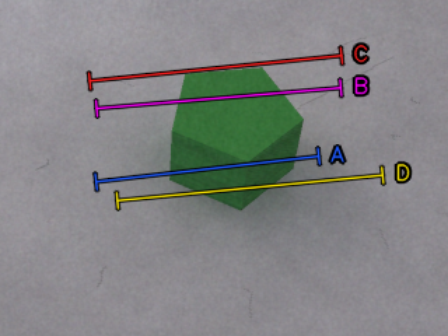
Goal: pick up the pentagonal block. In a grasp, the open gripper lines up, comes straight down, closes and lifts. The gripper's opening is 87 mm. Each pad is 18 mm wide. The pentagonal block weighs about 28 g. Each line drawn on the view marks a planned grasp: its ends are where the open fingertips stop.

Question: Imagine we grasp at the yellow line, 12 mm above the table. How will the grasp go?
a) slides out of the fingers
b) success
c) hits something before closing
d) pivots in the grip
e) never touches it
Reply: a
